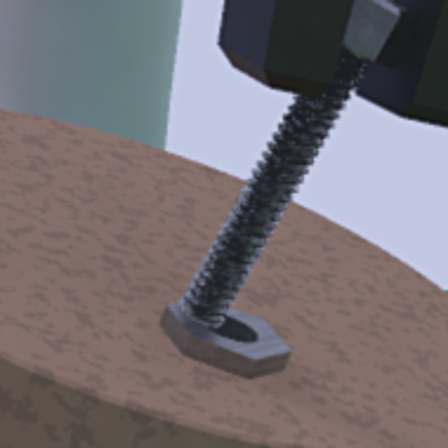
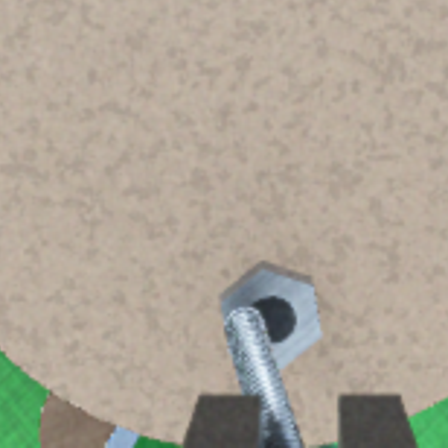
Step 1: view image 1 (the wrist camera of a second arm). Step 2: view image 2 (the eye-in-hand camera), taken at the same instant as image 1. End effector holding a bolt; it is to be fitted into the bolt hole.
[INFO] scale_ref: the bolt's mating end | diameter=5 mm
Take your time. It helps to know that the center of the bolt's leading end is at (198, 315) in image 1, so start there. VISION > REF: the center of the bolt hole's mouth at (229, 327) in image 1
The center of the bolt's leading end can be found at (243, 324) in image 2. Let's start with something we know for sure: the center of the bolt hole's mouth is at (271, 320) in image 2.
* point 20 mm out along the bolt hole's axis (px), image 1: (300, 140)
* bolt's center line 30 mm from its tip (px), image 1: (353, 40)
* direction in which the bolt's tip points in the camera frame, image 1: [-0.47, 0.80, 0.37]
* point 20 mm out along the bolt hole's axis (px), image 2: (279, 424)
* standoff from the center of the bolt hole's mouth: 1 mm
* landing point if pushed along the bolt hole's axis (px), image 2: (242, 321)
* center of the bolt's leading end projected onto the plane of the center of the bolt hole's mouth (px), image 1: (197, 320)
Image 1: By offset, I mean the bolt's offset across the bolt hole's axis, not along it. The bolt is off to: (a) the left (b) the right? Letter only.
a
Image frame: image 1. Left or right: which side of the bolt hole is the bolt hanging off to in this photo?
left
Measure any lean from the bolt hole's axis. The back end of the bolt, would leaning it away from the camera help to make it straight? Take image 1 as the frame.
No
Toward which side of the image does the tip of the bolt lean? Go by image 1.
Left
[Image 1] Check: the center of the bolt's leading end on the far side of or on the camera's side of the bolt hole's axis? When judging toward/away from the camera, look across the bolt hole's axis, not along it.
camera's side
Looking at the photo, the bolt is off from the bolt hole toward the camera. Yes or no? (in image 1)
Yes
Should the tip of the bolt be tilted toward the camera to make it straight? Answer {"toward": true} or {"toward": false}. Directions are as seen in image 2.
{"toward": false}
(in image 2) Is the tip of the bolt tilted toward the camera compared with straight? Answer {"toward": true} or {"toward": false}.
{"toward": true}
